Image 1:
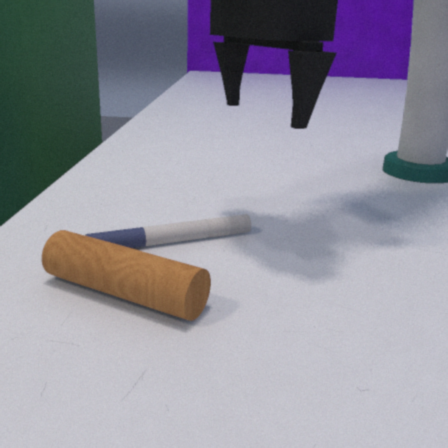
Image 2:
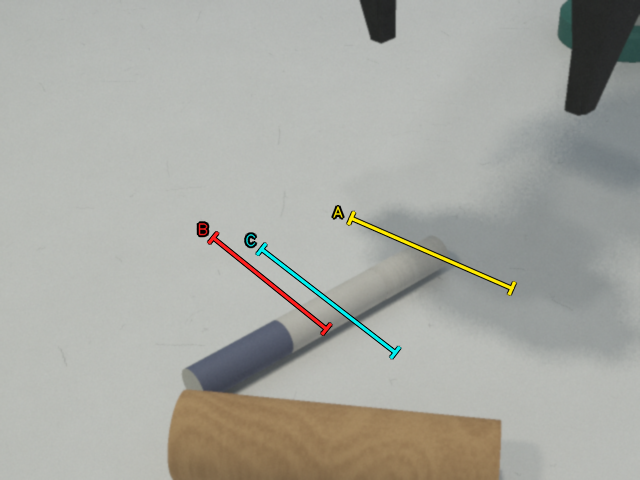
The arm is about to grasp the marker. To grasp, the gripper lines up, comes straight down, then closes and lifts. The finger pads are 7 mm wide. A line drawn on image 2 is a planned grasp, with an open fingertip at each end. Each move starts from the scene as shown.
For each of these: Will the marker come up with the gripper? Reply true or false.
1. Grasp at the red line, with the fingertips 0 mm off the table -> false
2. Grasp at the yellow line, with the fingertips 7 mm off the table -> true
